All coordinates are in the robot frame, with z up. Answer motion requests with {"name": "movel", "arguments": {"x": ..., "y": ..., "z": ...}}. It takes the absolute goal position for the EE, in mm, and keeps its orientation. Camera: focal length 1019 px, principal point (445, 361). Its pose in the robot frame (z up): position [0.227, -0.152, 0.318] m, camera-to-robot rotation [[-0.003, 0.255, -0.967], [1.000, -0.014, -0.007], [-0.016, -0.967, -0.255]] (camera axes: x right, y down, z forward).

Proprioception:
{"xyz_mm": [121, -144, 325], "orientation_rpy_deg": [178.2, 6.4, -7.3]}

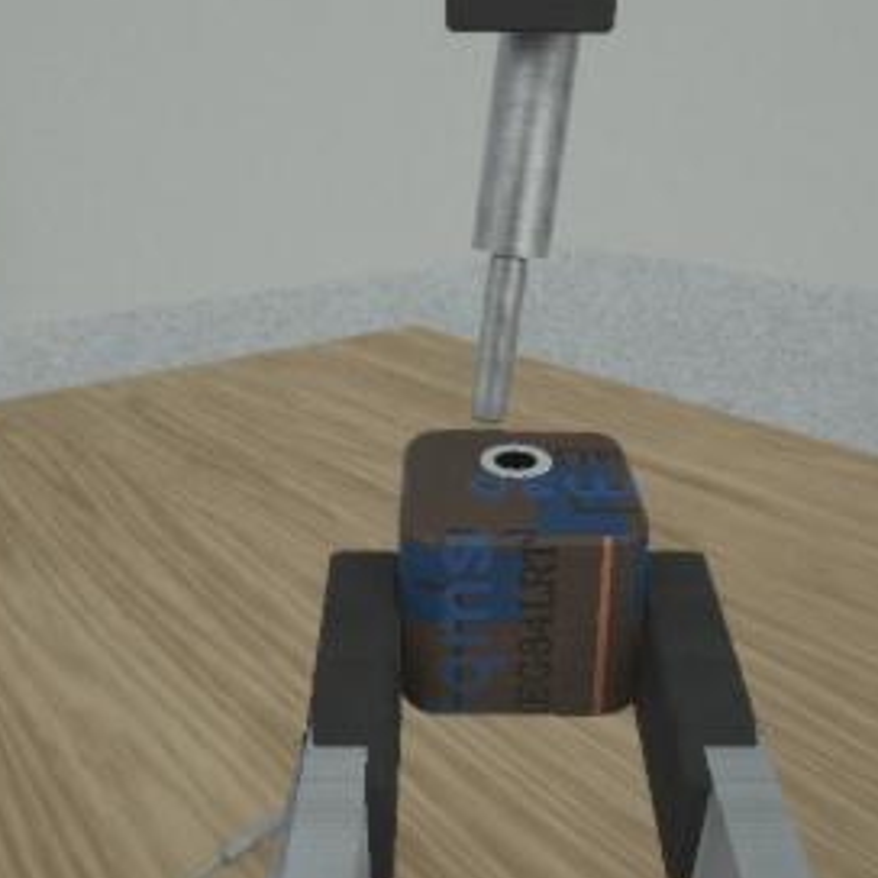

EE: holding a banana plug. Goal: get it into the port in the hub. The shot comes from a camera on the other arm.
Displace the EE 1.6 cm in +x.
{"name": "movel", "arguments": {"x": 137, "y": -144, "z": 325}}
